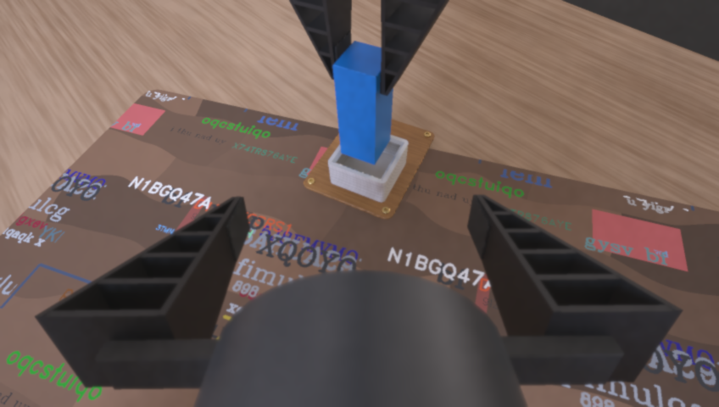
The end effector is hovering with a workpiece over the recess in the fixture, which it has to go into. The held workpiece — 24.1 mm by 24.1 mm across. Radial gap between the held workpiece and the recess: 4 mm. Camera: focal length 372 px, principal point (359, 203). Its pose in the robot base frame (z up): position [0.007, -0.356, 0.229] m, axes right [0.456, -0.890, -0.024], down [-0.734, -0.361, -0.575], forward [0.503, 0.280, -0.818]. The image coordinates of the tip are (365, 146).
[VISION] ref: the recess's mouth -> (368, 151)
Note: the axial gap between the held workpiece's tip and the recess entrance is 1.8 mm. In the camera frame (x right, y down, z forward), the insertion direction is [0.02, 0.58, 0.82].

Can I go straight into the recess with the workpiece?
Yes. It's lined up and straight, so guide it straight in.
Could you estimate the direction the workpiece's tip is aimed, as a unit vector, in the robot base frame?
[0.00, 0.00, -1.00]
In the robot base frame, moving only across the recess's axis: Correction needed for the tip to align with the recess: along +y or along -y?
-y
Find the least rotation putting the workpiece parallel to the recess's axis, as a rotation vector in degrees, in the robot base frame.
[0, 0, 0]
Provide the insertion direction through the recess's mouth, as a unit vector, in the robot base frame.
[0.00, 0.00, -1.00]
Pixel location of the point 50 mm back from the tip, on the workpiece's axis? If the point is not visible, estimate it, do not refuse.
(364, 82)
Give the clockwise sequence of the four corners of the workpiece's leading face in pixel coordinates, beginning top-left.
(357, 129), (390, 140), (374, 165), (340, 153)
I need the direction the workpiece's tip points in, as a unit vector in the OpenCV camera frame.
[0.02, 0.57, 0.82]
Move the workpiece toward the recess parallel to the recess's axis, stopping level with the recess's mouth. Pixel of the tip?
(365, 148)
